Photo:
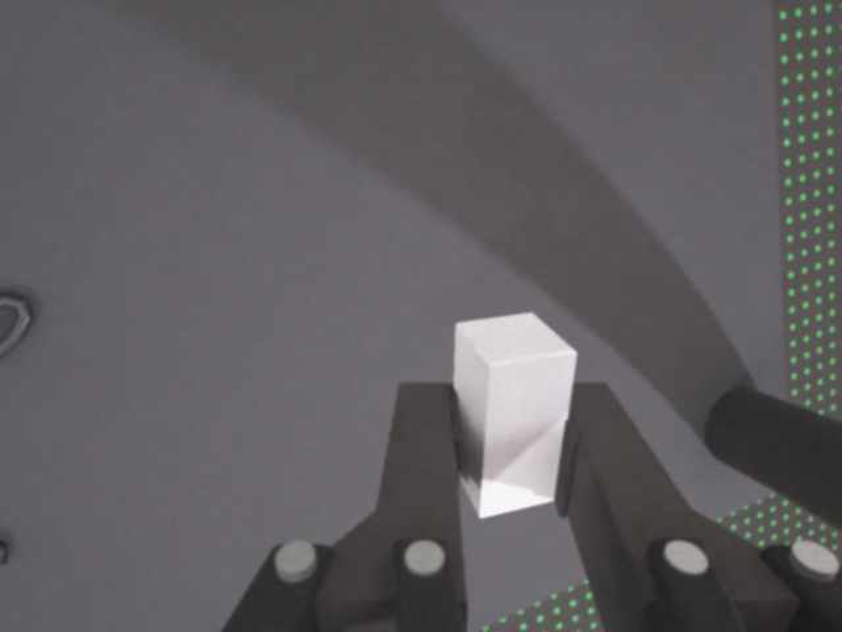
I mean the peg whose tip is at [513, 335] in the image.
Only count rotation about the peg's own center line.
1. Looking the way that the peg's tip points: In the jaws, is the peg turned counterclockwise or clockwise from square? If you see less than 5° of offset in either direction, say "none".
clockwise
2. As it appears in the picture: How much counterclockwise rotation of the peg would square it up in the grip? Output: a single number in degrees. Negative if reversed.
-17
